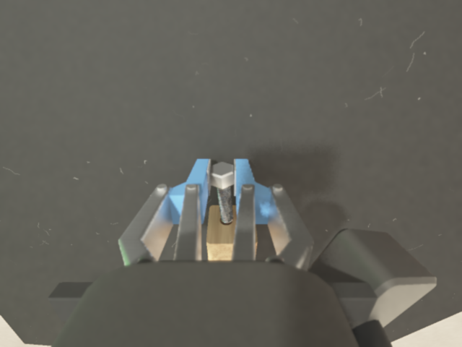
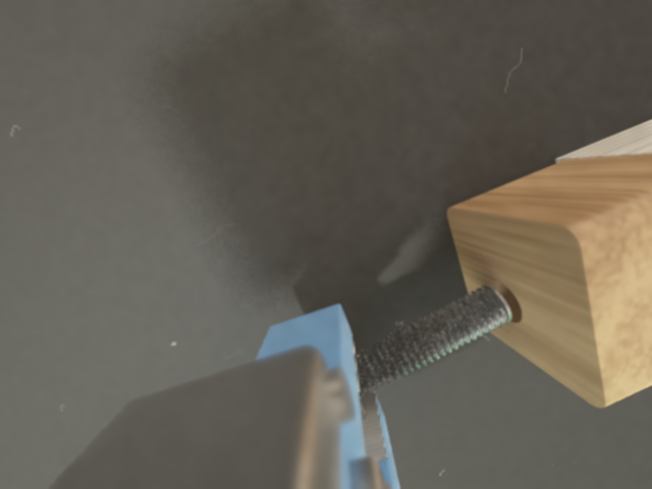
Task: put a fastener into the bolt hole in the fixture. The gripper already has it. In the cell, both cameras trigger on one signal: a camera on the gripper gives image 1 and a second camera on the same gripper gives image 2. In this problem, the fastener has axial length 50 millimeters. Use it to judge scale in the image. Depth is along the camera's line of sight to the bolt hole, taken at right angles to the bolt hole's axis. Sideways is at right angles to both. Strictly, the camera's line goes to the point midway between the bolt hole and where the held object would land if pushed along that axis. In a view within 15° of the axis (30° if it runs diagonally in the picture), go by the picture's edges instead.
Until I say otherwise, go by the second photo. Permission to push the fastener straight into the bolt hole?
Not yet. Tilt the fastener's back end 3.4 degrees toward the top of the picture, pivoting on its tip. Then guide it straight in.
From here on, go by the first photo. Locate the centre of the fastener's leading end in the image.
(227, 218)
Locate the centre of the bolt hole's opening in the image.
(226, 220)
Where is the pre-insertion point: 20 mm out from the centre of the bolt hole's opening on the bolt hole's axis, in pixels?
(226, 202)
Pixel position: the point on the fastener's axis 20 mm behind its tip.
(225, 200)
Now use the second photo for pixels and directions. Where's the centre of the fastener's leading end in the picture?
(497, 302)
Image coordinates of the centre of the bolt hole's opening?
(504, 301)
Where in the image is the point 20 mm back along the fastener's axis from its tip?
(423, 340)
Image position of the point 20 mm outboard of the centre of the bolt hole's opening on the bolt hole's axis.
(429, 334)
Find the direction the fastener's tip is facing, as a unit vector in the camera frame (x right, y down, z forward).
[0.90, -0.44, 0.05]
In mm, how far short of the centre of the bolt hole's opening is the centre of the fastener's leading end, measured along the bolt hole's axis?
2.0 mm
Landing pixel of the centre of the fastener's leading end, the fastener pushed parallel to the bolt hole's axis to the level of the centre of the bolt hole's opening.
(504, 299)
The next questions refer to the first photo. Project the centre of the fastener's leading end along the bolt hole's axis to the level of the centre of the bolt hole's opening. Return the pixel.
(227, 220)
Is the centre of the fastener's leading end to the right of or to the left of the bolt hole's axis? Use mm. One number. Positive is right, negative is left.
0.6
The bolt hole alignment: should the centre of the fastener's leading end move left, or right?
Left
